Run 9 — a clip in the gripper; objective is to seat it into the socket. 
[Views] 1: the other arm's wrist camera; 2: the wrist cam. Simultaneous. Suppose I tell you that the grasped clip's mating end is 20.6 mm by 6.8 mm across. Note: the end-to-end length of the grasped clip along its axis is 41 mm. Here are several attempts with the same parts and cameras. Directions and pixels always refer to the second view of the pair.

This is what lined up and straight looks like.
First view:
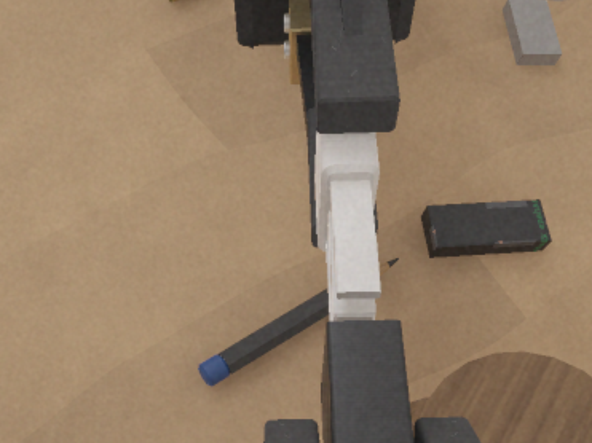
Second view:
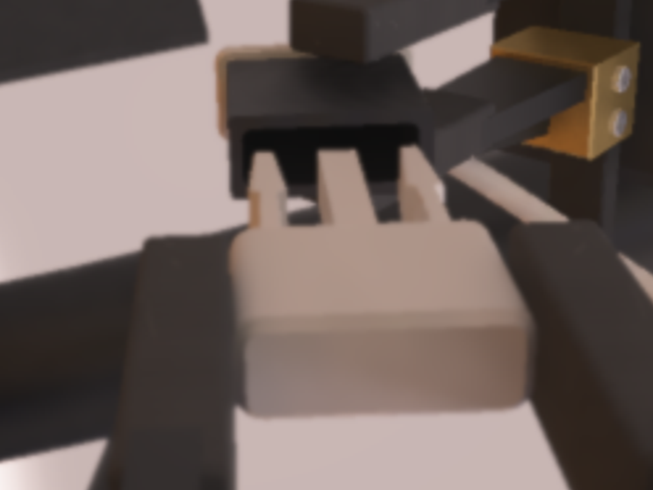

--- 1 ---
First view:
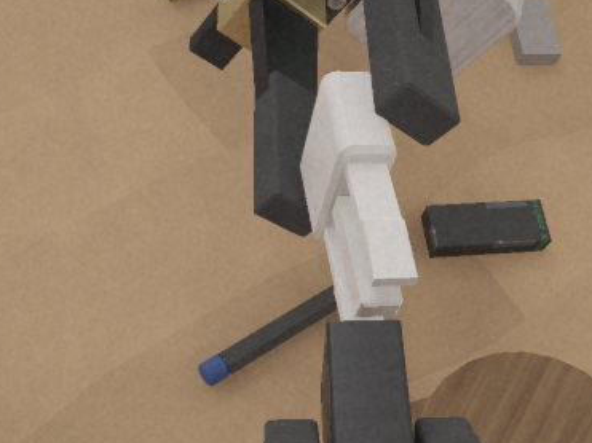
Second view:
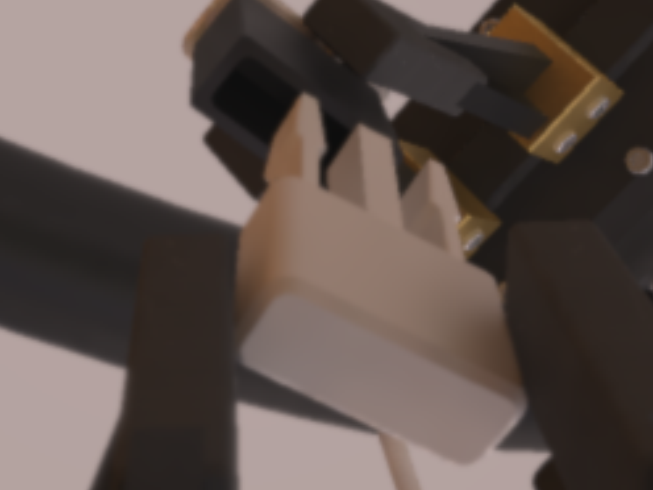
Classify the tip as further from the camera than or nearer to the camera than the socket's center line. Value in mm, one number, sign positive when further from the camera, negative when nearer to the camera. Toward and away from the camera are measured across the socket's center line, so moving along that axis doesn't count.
3

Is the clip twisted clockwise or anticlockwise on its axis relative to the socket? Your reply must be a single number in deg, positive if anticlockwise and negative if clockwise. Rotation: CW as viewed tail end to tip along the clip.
10

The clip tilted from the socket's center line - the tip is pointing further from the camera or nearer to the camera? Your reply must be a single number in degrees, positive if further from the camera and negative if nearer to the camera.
-5
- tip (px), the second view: (358, 153)
